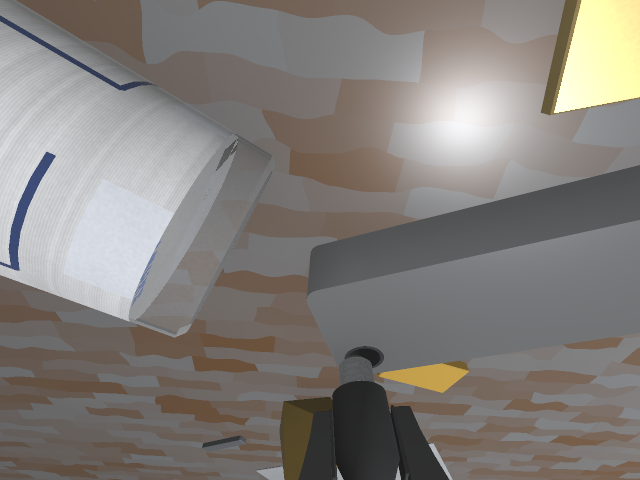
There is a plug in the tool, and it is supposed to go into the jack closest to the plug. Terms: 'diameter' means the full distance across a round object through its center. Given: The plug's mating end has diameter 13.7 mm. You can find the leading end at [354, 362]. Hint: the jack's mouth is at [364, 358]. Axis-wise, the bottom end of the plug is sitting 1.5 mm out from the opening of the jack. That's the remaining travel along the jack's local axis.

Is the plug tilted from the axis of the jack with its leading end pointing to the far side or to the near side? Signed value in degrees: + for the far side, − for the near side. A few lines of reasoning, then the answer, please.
Leading end at [354, 362]
30 mm back along its center line: [365, 444]
If it were straight, that would be at [361, 445]
The difference has a component of 0.4 px to the near side
At about 1.29 px/mm, that's 0.4 / 1.29 = 0.3 mm
Its tail end leans asin(0.3 / 30) = 1° that way, so its leading end points to the far side
Answer: 1

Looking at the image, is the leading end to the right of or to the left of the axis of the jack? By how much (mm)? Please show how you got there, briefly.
Leading end at [354, 362], jack at [364, 358]
Gap along the axis ≈ 1.5 mm
Pushed straight in, it lands at [354, 359]
Its miss has a component of 9.9 px left
Scale that way ≈ 2.37 px/mm
Offset = 9.9 / 2.37 = 4.2 mm
Answer: Left, 4.2 mm

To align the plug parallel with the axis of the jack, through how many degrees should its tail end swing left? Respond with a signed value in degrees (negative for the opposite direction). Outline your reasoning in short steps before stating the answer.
Leading end at [354, 362]
30 mm back along its center line: [365, 444]
If it were straight, that would be at [361, 445]
The difference has a component of 3.5 px right
At about 3.03 px/mm, that's 3.5 / 3.03 = 1.2 mm
Its tail end leans asin(1.2 / 30) = 2° that way, so its leading end points left
Answer: 2
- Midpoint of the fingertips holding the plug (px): [361, 415]
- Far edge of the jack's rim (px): [365, 367]
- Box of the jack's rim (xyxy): [347, 348, 380, 367]
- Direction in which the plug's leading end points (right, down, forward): [-0.01, -0.54, 0.84]
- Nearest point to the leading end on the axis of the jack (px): [364, 361]
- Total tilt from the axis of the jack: 2°
